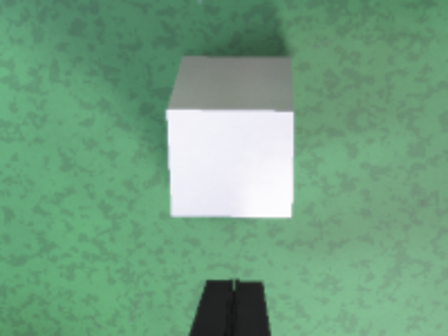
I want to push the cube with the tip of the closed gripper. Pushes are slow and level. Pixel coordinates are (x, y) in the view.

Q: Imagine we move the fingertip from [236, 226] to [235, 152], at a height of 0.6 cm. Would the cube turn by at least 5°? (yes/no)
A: no
